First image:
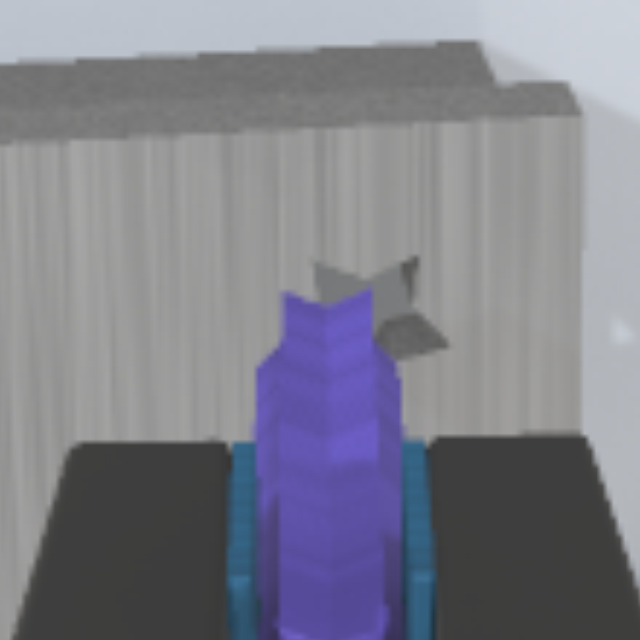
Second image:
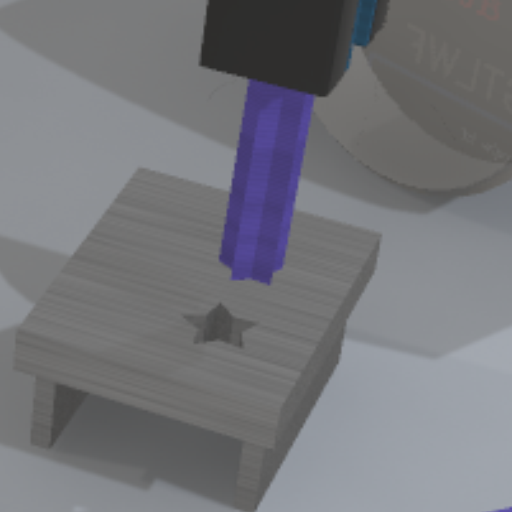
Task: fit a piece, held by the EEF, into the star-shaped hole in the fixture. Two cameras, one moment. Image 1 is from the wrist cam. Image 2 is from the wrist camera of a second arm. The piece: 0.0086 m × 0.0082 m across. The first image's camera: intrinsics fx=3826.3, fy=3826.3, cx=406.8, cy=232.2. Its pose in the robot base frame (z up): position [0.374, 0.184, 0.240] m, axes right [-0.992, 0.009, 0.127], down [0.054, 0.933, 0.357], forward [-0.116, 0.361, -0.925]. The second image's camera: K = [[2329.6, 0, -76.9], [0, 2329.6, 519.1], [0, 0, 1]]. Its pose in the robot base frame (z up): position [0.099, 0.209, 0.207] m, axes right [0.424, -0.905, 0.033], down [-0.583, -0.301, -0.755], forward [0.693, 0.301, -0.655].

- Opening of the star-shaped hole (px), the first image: (366, 325)
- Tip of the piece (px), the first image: (327, 344)
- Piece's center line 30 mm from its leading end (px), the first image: (331, 566)
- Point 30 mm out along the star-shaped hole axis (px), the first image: (430, 532)
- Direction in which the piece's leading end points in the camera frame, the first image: [-0.03, -0.36, 0.93]
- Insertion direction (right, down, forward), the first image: [-0.13, -0.36, 0.93]
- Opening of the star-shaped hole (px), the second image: (219, 326)
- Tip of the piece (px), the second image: (250, 270)
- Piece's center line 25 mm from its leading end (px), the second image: (280, 99)
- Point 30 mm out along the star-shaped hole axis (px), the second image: (247, 135)
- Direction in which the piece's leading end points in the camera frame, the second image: [-0.07, 0.81, 0.58]
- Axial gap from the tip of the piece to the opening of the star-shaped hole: 7.9 mm
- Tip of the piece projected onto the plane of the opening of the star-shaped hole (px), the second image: (243, 318)
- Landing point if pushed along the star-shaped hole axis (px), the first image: (313, 295)
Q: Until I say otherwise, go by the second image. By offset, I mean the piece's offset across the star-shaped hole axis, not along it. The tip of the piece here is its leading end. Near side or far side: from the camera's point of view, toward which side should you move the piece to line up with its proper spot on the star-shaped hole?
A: Near side
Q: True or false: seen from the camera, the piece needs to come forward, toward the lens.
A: True
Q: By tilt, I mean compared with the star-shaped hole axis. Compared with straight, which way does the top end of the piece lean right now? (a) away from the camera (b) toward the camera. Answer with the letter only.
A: a
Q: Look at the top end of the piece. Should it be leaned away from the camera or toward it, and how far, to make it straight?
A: Toward the camera, 6 degrees
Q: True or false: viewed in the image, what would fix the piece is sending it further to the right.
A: False
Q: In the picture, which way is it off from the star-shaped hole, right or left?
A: right
